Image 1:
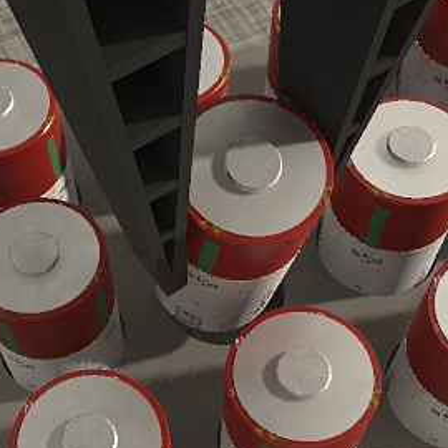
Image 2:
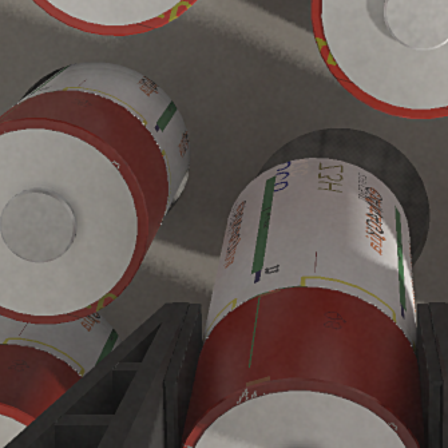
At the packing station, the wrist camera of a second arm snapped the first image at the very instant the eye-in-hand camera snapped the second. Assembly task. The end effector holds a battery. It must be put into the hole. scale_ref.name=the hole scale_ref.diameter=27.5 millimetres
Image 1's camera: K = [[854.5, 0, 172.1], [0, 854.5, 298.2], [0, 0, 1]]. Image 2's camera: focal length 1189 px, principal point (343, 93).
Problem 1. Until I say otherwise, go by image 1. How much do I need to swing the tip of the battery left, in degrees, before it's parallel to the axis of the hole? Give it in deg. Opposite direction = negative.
-6
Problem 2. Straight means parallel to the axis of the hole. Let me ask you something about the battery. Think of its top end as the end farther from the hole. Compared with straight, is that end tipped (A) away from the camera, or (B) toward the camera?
B
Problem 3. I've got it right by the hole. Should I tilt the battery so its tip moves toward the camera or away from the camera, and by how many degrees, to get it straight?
Tip toward the camera, 10°
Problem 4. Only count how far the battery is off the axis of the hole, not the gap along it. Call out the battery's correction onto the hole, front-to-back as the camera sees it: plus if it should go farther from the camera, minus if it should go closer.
+1.8 mm
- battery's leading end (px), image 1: (213, 272)
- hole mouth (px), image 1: (223, 289)
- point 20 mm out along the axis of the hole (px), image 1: (225, 241)
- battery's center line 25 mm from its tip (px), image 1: (229, 227)
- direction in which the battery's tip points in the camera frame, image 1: [-0.07, 0.30, 0.95]
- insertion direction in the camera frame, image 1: [0.03, 0.47, 0.88]
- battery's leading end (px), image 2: (317, 238)
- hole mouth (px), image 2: (338, 217)
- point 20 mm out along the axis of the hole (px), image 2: (337, 261)
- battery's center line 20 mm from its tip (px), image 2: (312, 318)
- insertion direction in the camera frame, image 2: [0.00, -0.20, 0.98]
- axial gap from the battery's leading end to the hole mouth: 10.2 mm
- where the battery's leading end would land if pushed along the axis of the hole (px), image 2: (319, 217)
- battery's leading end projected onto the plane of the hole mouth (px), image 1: (212, 295)
